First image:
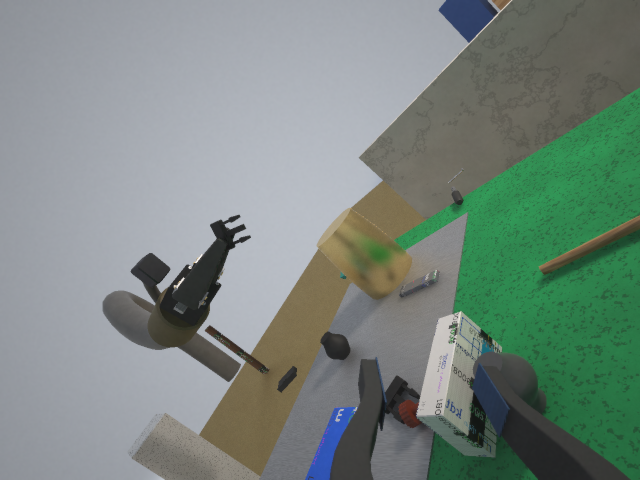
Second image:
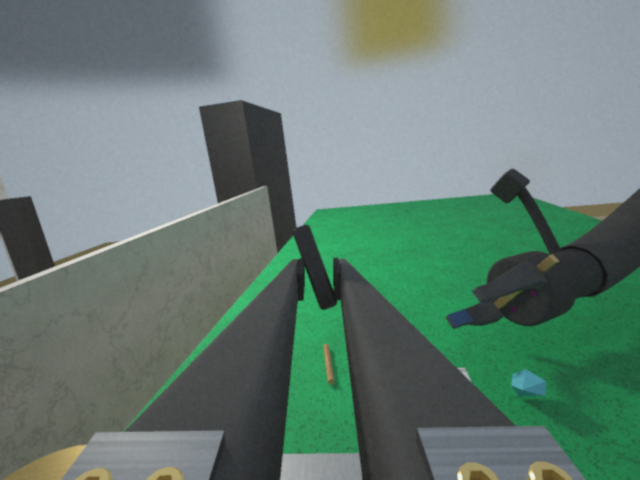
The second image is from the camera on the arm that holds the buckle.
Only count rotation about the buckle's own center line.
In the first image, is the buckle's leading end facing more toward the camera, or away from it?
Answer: Toward
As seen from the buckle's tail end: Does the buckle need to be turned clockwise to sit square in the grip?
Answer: Yes
